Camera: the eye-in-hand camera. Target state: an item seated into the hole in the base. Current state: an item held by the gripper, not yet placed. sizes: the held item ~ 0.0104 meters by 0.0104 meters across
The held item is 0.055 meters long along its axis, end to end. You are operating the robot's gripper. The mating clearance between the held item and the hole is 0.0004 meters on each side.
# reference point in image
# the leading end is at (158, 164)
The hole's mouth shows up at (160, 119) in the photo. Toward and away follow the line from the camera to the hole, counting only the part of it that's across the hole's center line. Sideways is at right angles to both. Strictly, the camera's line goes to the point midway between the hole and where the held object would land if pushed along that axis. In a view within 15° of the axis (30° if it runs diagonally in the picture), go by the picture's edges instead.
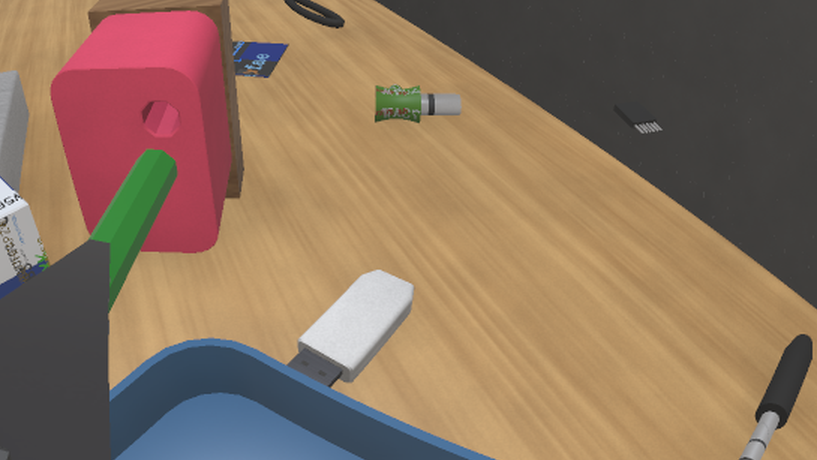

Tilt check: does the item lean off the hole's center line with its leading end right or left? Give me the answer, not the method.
right
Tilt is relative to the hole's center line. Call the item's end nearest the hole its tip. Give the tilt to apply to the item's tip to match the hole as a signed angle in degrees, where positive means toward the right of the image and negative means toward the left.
-6°
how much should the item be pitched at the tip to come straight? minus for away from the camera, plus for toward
-3°
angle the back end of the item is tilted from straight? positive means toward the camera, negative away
-3°
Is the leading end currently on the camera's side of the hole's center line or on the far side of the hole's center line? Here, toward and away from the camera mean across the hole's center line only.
camera's side
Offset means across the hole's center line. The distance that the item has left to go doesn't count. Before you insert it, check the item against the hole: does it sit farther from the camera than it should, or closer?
Closer
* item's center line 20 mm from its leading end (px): (131, 213)
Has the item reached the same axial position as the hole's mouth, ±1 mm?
no
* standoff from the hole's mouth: 2.35 cm
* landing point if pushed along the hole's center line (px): (175, 119)
